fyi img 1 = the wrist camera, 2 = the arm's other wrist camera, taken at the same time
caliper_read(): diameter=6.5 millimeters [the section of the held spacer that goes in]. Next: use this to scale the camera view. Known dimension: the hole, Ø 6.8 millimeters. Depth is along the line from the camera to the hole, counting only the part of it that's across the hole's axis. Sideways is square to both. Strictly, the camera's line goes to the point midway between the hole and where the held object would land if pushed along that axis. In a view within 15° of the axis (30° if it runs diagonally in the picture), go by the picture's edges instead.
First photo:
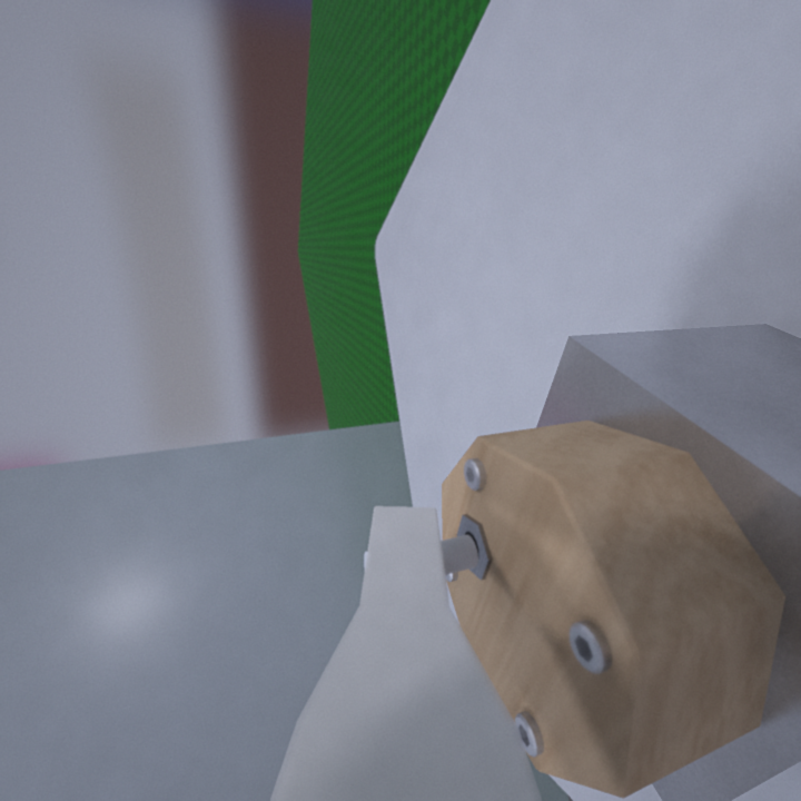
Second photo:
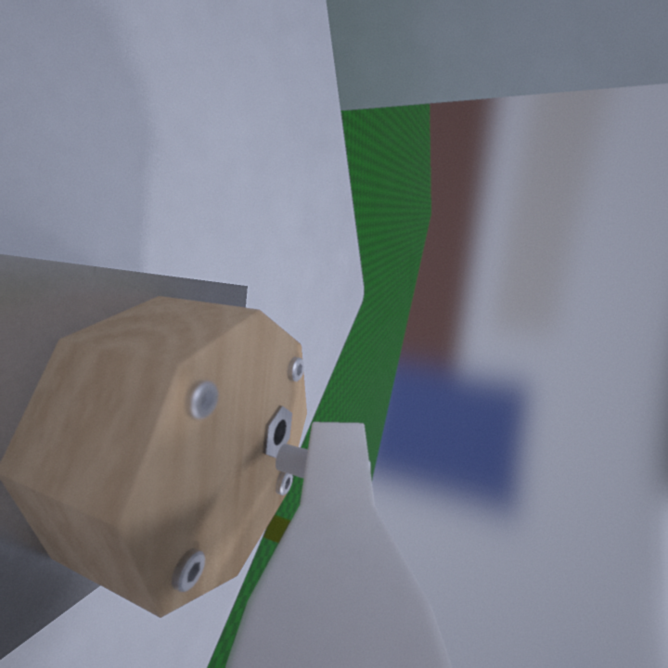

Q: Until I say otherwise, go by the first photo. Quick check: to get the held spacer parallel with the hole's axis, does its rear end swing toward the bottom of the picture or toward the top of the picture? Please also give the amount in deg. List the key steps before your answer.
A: Leading end at (470, 551)
10 mm back along its center line: (425, 561)
If it were straight, that would be at (425, 561)
The difference has a component of 0.0 px toward the bottom of the picture
At about 5.37 px/mm, that's 0.0 / 5.37 = 0.0 mm
Its rear end leans asin(0.0 / 10) = 0° that way
Final answer: 0 degrees
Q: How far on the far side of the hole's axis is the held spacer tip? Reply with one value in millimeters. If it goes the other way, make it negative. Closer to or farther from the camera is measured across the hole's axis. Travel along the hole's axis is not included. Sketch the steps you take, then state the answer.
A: The first photo: leading end at (470, 551), hole at (471, 546)
The second photo: leading end at (282, 456), hole at (280, 432)
Let g be the gap along the axis, d the offset away from the first photo's camera, and s the offset downward in the first photo
s ≈ 0.8 mm
In the first photo it looks 0.5 mm out along the axis: 0.91 g + 0.42 d = 0.5
In the second photo it looks 5.5 mm across the axis (down is positive): -0.99 d - 0.14 s = 5.5
Solving: g = 3.2 mm, d = -5.7 mm
Final answer: -5.7
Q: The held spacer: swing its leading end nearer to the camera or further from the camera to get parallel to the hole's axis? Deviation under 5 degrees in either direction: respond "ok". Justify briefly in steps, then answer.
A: If it were straight, the held spacer would be seen about 66° from end-on
It's seen about 66° from end-on
Its rear end leans 66 - 66 = 0°
Final answer: ok
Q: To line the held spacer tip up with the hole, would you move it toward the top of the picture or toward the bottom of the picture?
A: up
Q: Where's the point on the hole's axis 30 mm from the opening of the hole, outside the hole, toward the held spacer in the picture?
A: (337, 578)
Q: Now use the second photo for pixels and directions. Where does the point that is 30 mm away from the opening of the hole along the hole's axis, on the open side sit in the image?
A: (393, 462)
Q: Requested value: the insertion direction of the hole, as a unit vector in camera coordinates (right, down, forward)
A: [-0.93, -0.14, 0.34]
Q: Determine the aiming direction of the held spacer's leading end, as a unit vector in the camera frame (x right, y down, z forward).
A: [-0.93, -0.14, 0.34]
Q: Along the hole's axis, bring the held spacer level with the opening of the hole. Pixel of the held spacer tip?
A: (271, 453)
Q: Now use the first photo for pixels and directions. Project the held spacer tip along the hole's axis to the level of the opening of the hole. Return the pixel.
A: (483, 547)
